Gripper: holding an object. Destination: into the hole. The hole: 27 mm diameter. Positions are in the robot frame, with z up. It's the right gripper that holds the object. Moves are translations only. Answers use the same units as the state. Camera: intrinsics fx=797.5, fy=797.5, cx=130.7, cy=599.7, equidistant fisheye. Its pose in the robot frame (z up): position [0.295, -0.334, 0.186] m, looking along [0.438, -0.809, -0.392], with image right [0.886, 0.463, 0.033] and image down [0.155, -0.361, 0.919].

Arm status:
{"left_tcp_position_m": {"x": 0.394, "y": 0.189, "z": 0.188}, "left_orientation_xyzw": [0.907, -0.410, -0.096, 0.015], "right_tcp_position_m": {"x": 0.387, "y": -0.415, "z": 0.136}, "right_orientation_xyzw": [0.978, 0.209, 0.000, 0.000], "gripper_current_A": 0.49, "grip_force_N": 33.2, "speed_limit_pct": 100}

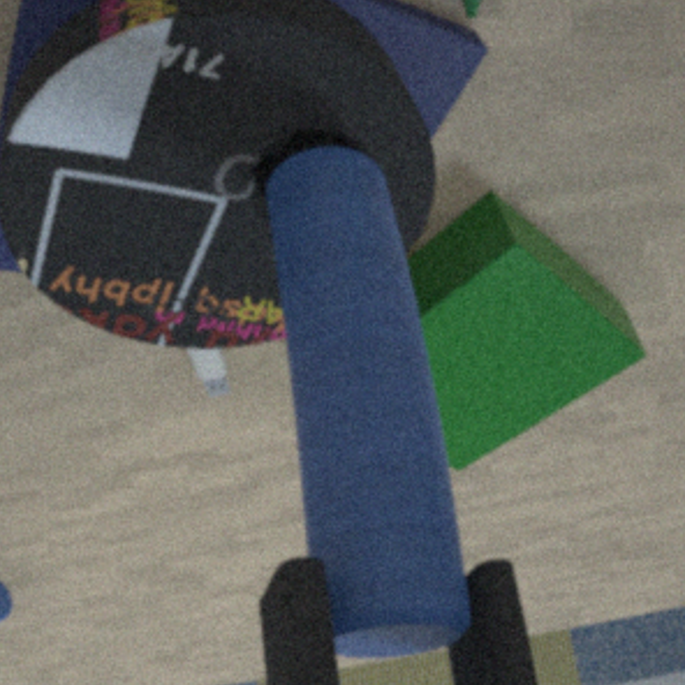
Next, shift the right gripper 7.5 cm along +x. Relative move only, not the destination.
{"x": 0.075, "y": 0.000, "z": 0.000}
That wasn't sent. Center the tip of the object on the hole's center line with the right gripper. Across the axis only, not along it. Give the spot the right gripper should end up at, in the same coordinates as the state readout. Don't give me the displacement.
{"x": 0.390, "y": -0.421, "z": 0.136}
